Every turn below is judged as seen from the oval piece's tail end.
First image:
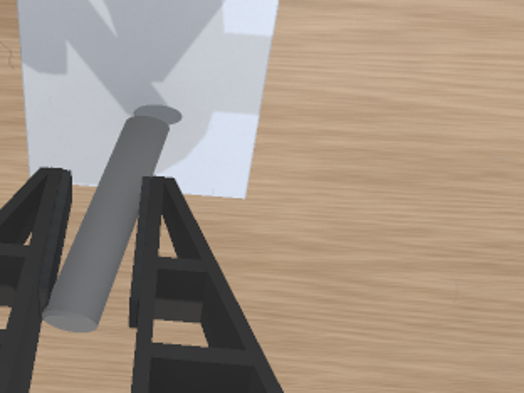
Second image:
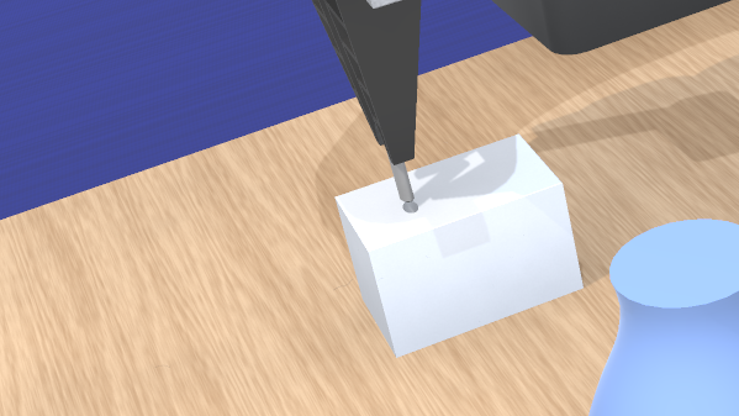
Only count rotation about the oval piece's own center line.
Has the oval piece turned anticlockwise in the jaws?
Yes

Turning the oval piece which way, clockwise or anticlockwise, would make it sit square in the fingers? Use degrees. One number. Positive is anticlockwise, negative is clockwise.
-6.9
